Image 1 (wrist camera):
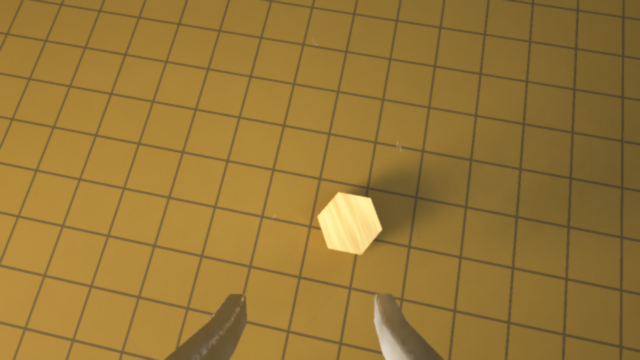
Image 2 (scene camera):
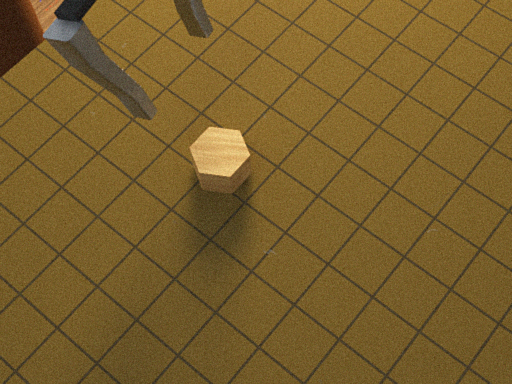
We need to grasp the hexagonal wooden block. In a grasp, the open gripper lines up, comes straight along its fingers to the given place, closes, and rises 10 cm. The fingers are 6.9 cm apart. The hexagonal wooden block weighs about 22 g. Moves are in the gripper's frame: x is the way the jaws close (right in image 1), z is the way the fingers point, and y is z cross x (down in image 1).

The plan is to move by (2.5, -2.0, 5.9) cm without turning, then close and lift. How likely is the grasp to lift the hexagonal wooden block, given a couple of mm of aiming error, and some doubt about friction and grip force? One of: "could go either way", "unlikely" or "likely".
likely
